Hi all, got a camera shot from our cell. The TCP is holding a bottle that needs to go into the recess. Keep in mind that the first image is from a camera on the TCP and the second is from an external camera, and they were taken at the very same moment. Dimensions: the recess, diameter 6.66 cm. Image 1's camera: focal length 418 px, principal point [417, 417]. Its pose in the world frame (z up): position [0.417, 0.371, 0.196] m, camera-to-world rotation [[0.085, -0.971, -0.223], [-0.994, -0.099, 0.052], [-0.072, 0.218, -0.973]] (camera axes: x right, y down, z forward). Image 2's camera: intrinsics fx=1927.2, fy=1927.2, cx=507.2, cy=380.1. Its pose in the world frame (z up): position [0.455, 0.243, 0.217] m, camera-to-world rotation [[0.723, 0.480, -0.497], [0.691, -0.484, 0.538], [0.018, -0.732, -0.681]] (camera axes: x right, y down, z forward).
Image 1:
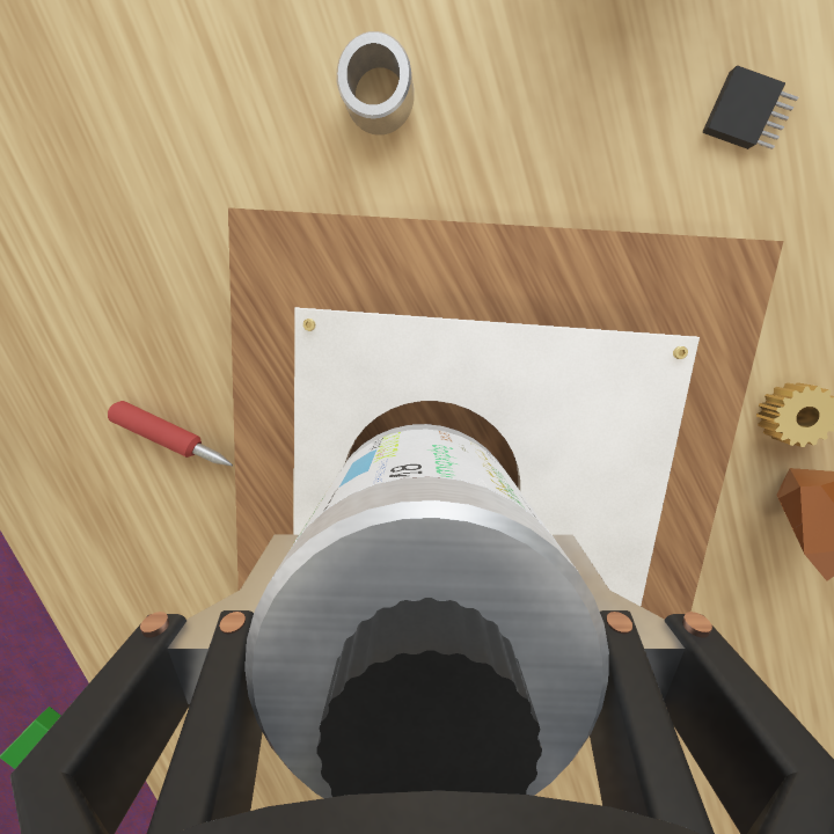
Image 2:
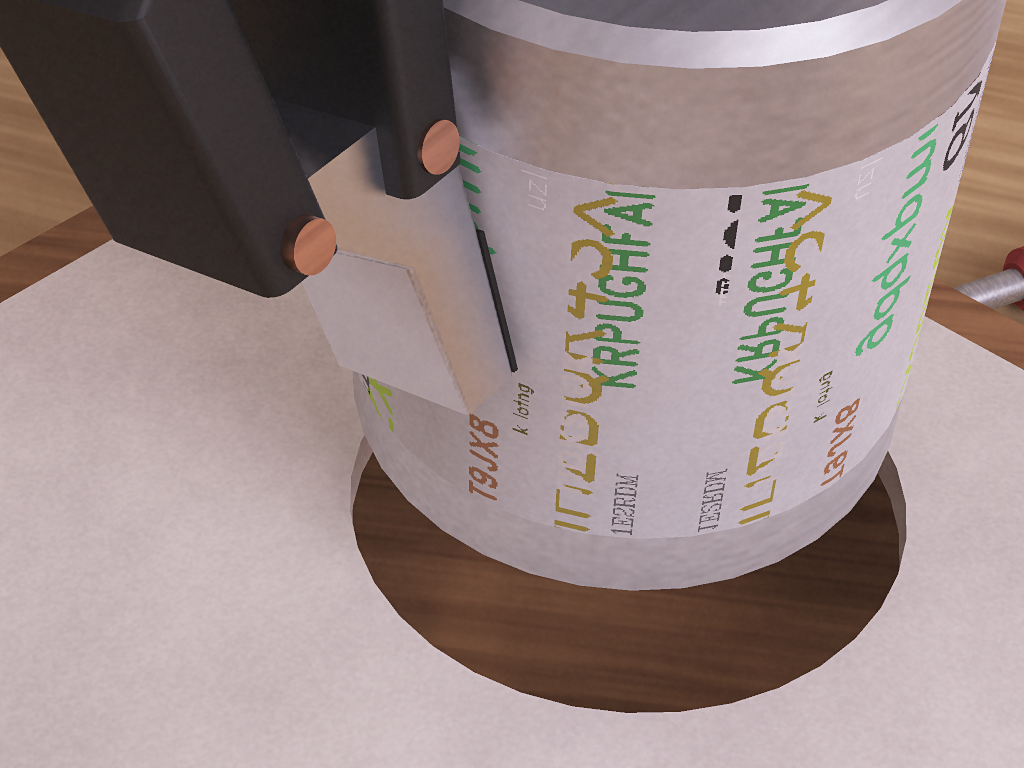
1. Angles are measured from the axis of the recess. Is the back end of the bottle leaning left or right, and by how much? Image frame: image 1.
Right, 4°
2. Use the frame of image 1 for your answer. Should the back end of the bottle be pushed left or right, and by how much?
Left, 4°
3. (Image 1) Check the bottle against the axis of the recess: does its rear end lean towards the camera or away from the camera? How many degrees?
4° towards
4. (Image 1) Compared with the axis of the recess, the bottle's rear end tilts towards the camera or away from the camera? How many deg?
4° towards
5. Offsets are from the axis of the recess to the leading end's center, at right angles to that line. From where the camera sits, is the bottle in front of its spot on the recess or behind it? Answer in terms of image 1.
behind
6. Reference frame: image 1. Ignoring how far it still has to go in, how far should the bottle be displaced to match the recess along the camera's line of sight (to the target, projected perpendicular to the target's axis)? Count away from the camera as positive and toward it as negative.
-3.5 mm
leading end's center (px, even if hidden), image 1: [422, 513]
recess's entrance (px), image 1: [430, 488]
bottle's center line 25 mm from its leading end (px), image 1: [423, 547]
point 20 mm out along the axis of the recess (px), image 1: [427, 511]
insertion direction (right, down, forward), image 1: [0.07, -0.22, 0.97]
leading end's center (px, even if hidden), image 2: [623, 379]
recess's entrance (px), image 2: [627, 489]
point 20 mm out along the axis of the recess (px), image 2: [638, 366]
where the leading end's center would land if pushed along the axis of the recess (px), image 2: [616, 467]
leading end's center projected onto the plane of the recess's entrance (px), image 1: [424, 496]
